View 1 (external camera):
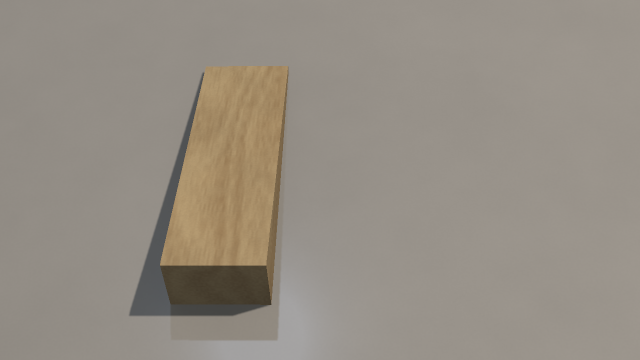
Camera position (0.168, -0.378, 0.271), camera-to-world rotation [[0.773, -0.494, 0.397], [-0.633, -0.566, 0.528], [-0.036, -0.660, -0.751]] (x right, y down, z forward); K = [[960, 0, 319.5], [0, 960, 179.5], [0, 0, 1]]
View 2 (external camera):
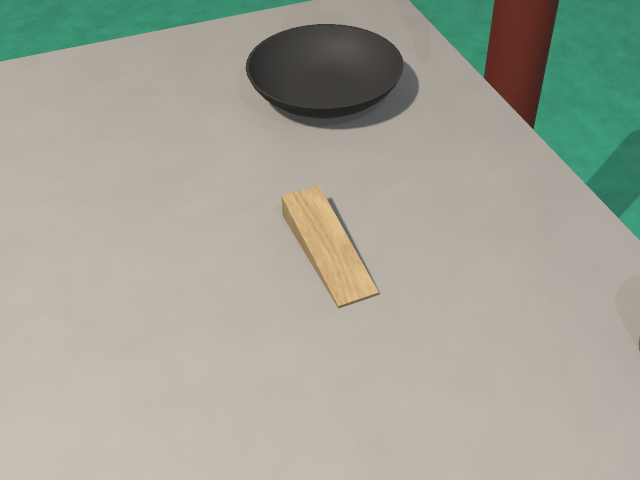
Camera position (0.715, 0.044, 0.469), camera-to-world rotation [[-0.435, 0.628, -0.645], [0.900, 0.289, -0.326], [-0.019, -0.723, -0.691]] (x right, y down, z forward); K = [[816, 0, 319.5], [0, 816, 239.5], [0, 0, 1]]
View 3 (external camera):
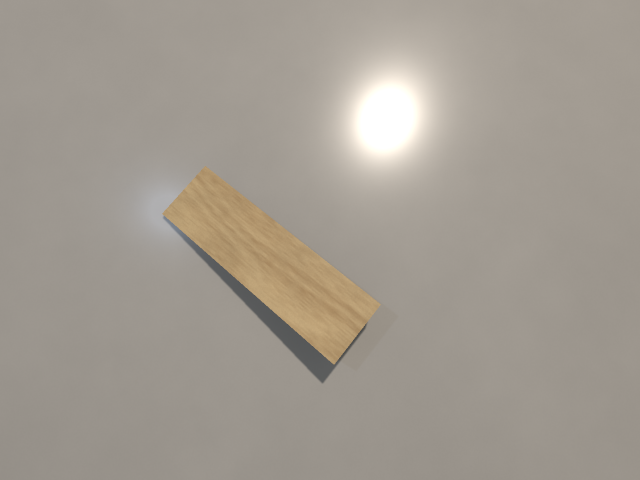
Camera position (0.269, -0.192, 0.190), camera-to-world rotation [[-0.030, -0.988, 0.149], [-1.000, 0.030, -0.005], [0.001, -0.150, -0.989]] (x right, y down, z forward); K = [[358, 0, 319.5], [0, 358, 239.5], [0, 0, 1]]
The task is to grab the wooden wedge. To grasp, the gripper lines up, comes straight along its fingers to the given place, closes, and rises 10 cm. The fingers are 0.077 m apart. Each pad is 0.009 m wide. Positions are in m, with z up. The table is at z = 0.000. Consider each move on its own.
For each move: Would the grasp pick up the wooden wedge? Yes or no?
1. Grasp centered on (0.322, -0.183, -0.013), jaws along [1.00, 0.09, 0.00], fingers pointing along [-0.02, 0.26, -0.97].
No
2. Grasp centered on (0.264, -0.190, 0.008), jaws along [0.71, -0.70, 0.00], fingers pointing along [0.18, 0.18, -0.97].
Yes
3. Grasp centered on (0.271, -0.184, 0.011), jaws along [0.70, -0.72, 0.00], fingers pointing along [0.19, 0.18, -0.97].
Yes
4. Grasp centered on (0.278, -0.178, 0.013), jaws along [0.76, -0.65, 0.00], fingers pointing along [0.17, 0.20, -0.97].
Yes
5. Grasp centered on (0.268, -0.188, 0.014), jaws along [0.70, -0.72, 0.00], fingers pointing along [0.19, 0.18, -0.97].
Yes
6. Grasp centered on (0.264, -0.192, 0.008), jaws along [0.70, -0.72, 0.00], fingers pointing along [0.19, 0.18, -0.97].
Yes
